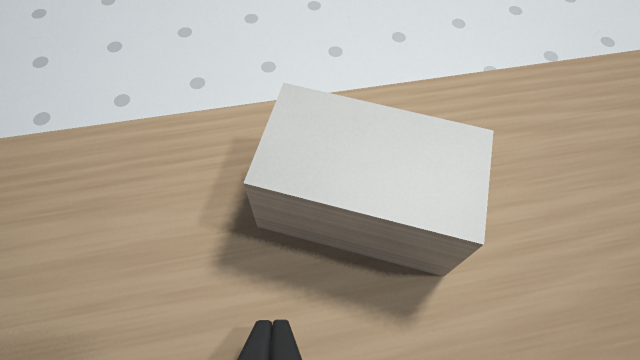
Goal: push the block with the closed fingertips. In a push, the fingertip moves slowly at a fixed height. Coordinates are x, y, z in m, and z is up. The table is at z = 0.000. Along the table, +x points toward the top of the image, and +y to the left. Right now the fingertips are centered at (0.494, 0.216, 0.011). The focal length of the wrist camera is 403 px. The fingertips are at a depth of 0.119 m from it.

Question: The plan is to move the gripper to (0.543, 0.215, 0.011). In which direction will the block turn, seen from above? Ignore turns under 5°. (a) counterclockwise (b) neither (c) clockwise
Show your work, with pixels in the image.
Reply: The push goes from (272, 330) to (280, 182).
In the image, it goes mostly up.
The center of mass is at (366, 182). Projected to the push's height, it's at (363, 191).
The push's line passes left of the center of mass.
Pushing up, left of the center of mass, turns it clockwise.
Answer: c

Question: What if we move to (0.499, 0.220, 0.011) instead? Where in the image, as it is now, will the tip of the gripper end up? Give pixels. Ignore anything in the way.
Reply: (257, 311)

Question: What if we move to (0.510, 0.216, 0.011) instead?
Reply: (275, 273)
